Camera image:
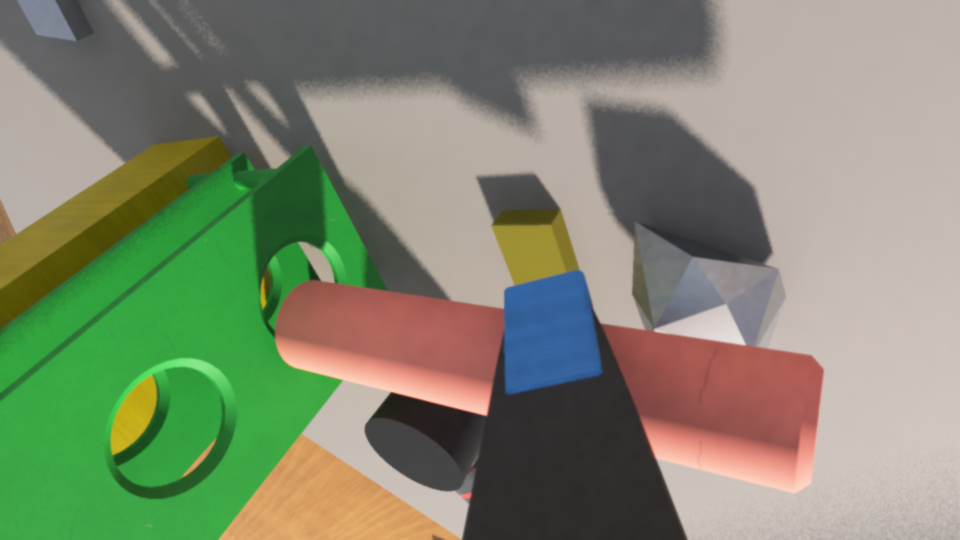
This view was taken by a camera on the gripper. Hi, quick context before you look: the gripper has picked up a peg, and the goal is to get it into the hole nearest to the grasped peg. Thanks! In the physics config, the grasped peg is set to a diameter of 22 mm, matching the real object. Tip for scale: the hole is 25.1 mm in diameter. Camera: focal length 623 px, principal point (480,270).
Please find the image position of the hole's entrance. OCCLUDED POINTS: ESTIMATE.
(306,291)
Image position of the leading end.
(304,323)
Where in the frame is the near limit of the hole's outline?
(265,285)
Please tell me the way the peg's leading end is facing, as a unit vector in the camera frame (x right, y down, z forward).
[-0.86, -0.10, 0.50]
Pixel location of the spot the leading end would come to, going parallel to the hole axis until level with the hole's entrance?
(298,322)
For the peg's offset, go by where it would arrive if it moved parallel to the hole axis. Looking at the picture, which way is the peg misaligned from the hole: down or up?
Down
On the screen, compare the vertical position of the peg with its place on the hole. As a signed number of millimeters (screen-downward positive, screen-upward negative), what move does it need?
-7.9 mm
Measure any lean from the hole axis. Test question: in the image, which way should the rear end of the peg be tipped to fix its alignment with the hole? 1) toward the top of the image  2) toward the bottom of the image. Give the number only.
1
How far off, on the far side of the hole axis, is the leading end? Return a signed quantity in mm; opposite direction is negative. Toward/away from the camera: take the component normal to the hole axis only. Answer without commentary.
-1.1
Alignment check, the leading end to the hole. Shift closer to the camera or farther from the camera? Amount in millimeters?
1.1 mm farther
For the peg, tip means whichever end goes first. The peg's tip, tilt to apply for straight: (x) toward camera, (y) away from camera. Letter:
y
